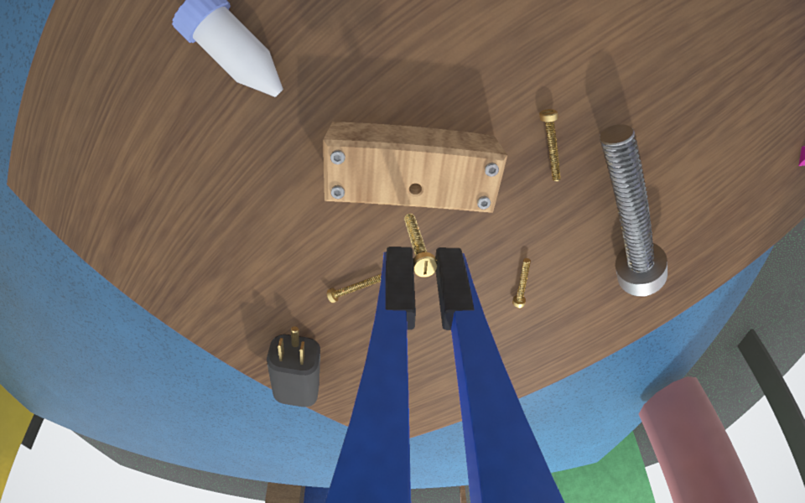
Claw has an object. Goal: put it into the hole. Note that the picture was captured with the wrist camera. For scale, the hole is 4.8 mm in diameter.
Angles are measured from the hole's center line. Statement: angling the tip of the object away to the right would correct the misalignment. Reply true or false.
true
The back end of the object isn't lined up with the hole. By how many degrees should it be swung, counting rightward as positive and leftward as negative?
-7°
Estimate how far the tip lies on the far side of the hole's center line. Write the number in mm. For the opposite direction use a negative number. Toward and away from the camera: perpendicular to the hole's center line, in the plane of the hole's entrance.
10
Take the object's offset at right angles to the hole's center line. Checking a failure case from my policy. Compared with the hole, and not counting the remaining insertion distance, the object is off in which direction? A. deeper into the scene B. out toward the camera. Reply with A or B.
A
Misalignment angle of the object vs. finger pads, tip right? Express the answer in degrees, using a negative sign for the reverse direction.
-7
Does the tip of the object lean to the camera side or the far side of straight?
It leans to the far side, by 4°.
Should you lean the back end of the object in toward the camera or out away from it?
away
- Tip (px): (409,217)
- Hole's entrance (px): (415,189)
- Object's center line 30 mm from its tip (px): (424,264)
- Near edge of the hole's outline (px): (415,183)
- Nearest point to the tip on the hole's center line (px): (415,193)
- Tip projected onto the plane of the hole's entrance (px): (409,214)
